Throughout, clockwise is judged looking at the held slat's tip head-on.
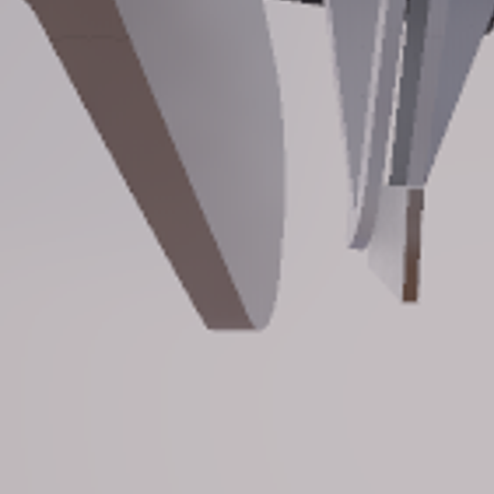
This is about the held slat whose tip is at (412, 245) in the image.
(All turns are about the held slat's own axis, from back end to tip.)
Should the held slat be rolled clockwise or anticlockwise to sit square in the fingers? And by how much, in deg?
Clockwise, 7 deg
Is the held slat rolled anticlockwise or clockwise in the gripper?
Anticlockwise
